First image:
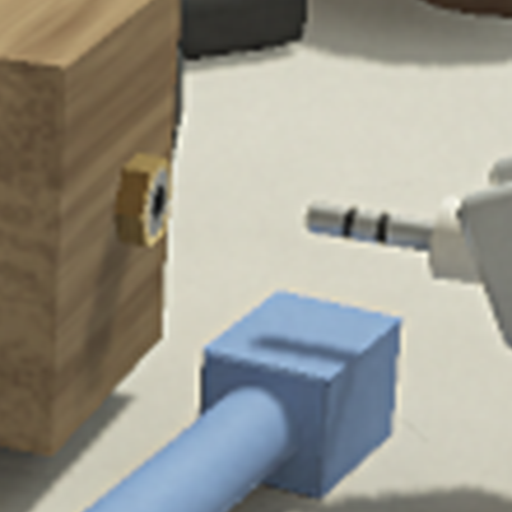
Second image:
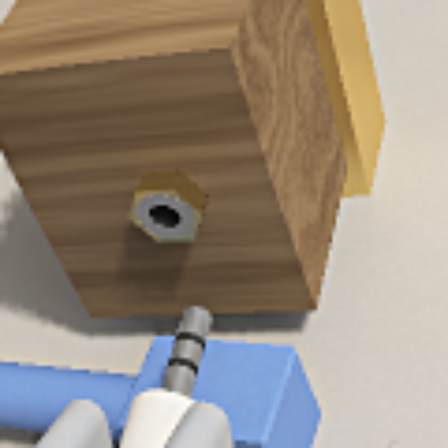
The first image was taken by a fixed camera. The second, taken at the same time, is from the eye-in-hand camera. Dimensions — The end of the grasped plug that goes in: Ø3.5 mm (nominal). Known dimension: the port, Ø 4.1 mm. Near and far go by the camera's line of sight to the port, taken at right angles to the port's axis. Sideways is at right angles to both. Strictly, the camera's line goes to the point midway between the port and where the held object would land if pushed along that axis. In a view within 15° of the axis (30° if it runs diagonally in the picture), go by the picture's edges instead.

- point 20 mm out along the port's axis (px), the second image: (120, 343)
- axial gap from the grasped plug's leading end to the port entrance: 14 mm
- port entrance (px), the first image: (158, 202)
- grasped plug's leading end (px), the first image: (308, 216)
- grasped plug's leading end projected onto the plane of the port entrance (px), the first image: (180, 196)
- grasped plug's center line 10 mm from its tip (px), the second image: (178, 384)
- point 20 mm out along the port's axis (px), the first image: (342, 232)
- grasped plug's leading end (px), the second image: (198, 313)
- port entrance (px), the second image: (164, 216)
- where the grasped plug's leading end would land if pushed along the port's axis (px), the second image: (225, 223)

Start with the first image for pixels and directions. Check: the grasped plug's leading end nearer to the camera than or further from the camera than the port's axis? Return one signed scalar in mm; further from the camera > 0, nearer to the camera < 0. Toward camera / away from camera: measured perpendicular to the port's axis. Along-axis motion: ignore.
8

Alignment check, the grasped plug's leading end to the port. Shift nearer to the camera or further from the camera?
nearer
